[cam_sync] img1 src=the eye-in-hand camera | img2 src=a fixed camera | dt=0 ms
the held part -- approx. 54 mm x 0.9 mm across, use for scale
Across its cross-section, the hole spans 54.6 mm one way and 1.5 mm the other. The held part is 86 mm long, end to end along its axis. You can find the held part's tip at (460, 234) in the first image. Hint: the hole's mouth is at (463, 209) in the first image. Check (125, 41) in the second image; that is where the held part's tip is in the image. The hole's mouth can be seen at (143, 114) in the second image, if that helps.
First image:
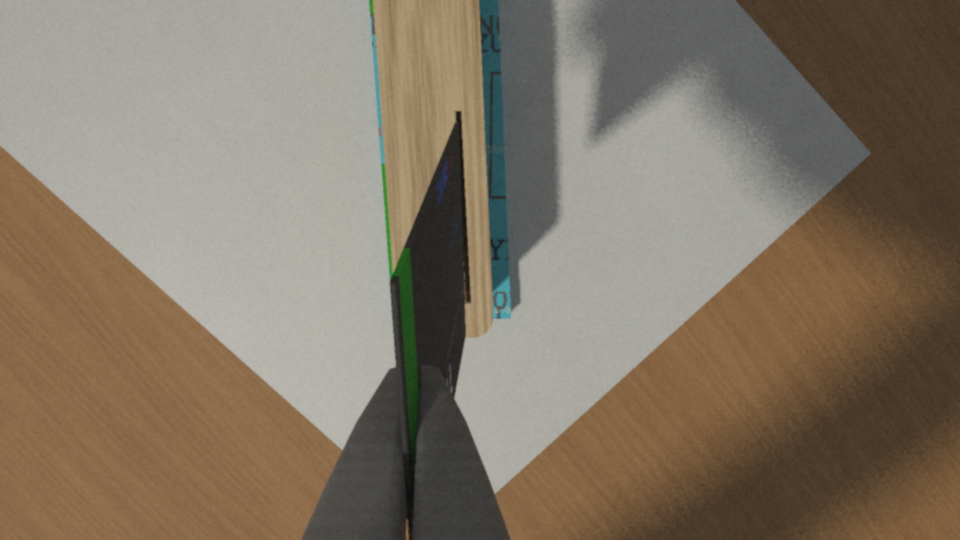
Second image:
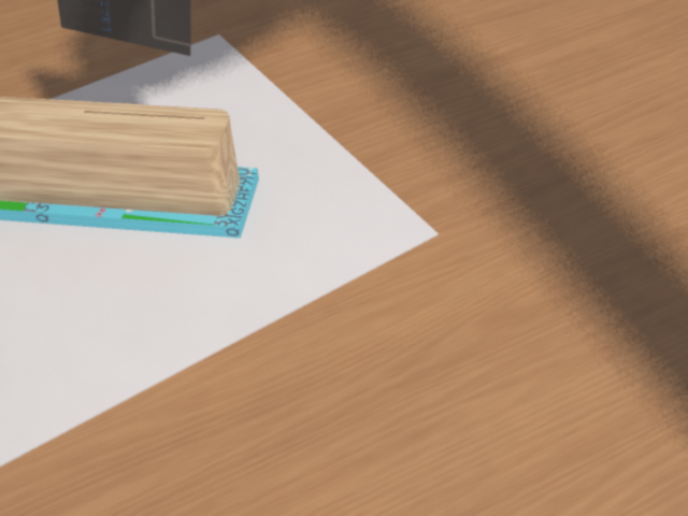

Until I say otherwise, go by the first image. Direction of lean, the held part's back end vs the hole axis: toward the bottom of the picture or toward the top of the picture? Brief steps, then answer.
Tip at (460, 234)
50 mm back along its center line: (435, 334)
If it were straight, that would be at (453, 286)
The difference has a component of 49.5 px toward the bottom of the picture
At about 5.33 px/mm, that's 49.5 / 5.33 = 9.3 mm
Its back end leans asin(9.3 / 50) = 11° that way, so its tip points toward the top of the picture
Final answer: down
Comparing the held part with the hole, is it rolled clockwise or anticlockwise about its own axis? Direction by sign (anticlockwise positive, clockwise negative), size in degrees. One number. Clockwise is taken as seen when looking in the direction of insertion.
-2
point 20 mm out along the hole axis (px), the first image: (461, 221)
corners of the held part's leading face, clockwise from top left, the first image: (455, 128), (459, 128), (466, 329), (462, 329)
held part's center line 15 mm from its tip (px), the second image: (123, 11)
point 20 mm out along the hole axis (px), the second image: (134, 76)
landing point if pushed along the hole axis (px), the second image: (143, 114)
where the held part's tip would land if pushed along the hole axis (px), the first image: (464, 209)
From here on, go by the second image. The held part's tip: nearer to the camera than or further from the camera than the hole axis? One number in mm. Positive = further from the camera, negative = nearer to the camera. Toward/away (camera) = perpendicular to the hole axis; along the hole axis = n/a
+0.2
